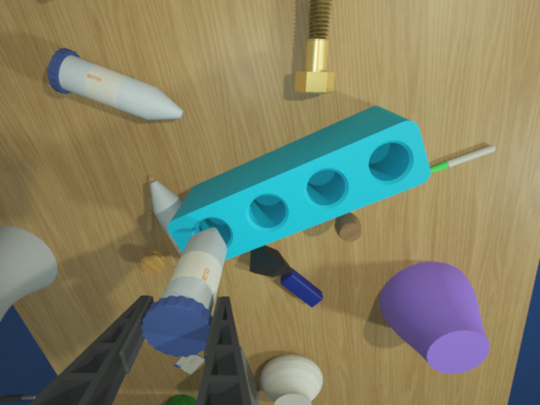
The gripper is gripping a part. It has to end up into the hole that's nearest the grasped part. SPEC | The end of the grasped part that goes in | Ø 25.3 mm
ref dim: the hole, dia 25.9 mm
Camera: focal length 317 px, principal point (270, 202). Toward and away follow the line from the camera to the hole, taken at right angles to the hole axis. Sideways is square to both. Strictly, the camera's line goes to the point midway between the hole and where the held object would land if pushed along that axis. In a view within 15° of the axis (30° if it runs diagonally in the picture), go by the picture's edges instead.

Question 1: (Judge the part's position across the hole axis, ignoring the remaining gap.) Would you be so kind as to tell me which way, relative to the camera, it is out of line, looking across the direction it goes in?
Toward the camera

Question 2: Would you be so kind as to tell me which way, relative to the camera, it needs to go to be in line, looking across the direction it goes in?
Away from the camera
